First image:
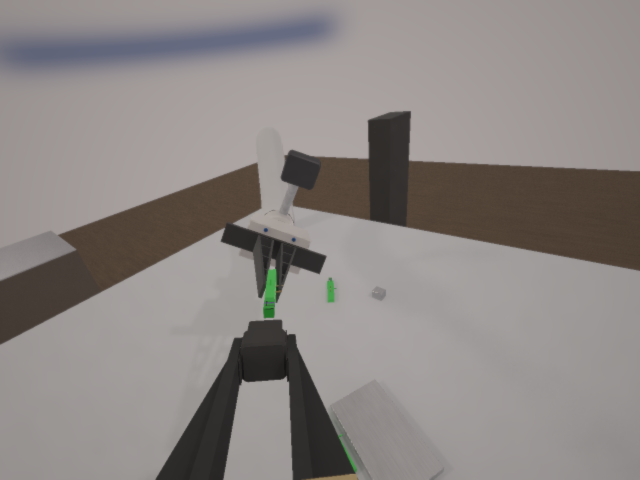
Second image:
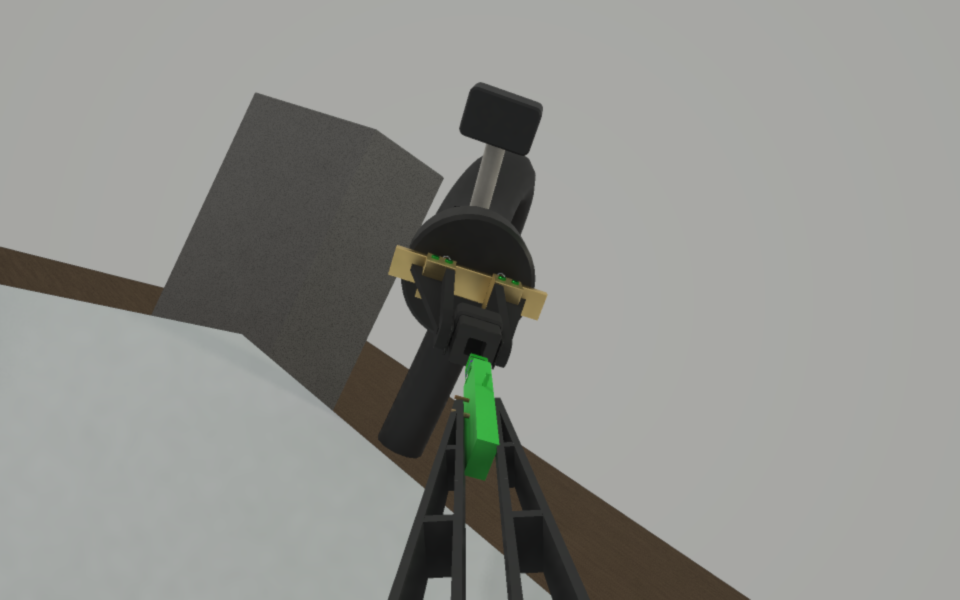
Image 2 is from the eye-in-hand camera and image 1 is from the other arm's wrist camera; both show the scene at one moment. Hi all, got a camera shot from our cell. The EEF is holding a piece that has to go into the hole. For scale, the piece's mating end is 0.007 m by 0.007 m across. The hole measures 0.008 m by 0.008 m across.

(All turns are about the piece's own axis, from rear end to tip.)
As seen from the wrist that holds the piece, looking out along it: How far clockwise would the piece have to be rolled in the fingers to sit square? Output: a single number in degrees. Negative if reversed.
-21
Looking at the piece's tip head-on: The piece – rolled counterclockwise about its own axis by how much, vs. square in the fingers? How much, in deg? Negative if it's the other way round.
21
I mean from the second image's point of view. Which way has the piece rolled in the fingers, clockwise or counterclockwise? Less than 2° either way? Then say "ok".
clockwise
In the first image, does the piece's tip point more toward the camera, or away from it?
toward
